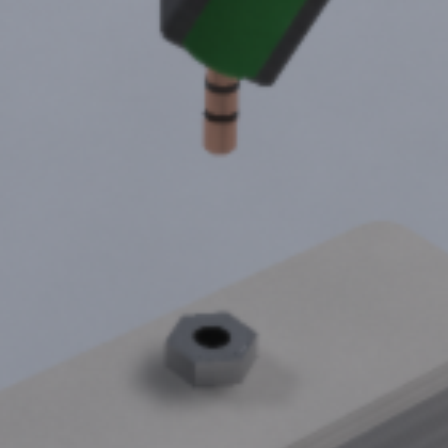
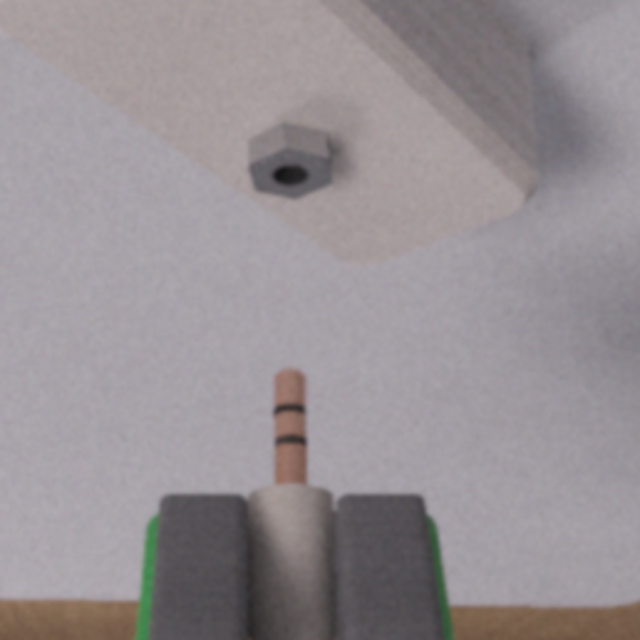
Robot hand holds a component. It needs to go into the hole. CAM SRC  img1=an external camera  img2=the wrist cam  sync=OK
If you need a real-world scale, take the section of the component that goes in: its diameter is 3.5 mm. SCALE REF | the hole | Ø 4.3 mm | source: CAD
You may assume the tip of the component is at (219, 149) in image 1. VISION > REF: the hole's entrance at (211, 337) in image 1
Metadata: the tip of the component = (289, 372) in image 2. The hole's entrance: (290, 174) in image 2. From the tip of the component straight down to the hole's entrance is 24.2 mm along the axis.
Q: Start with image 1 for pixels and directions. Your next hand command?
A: It's lined up and straight, so guide it straight in.
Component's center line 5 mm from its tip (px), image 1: (221, 108)
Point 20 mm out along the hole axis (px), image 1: (218, 184)
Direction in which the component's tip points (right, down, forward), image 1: [-0.05, 0.85, 0.52]
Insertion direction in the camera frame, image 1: [-0.05, 0.85, 0.52]
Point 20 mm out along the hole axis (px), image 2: (292, 337)
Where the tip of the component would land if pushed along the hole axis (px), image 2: (288, 174)
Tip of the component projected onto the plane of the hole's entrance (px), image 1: (211, 335)
